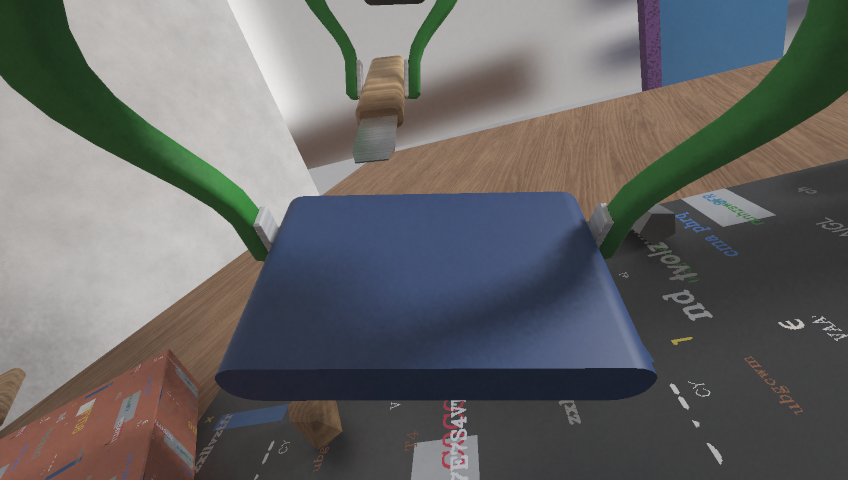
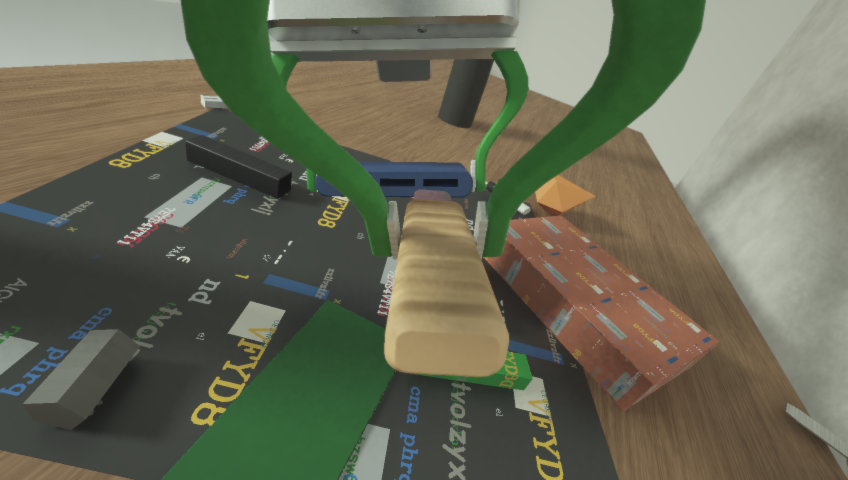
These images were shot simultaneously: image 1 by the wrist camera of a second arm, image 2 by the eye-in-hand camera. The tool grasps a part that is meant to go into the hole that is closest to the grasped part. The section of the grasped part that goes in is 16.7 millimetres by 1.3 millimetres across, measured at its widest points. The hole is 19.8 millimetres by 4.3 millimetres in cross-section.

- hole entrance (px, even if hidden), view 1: (347, 210)
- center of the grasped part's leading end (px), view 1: (371, 161)
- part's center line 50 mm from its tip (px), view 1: (380, 110)
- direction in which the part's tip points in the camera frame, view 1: [0.02, 0.65, -0.76]
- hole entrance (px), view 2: (440, 182)
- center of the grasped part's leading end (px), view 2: (431, 190)
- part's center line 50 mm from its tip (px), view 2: (434, 222)
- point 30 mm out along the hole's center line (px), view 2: (441, 191)
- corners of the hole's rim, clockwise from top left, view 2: (423, 178), (458, 179), (457, 186), (423, 186)
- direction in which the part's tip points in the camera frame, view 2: [0.00, -0.35, 0.93]
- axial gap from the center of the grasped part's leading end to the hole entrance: 28.6 mm
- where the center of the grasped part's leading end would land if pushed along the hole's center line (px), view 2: (432, 182)
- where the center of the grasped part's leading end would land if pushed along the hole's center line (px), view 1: (361, 210)

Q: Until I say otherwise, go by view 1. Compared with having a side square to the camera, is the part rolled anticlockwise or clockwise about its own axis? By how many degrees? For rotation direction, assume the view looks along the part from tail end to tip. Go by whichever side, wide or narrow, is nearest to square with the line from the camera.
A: clockwise, 20 degrees

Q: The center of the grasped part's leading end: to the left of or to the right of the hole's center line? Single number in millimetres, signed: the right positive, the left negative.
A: +4.3

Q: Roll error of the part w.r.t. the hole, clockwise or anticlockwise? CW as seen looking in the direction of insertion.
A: clockwise

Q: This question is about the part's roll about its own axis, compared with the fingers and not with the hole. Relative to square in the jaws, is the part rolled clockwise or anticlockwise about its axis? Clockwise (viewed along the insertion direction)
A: clockwise

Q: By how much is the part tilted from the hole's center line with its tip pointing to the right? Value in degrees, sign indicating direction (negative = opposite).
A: +1

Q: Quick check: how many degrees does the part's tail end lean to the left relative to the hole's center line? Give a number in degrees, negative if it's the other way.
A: +1

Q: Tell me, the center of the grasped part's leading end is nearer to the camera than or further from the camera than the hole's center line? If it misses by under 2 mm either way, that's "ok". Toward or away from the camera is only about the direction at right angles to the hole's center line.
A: ok

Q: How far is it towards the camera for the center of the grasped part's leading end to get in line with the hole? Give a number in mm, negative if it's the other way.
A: -1.5

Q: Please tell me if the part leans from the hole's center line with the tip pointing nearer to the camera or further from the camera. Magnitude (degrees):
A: nearer, 4 degrees

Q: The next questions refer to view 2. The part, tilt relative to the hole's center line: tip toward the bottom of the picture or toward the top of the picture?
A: up

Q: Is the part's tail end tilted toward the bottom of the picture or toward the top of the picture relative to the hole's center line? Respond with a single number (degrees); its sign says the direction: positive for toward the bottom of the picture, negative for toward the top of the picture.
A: +4

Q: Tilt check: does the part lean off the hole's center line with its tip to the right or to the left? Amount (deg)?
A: left, 2 degrees
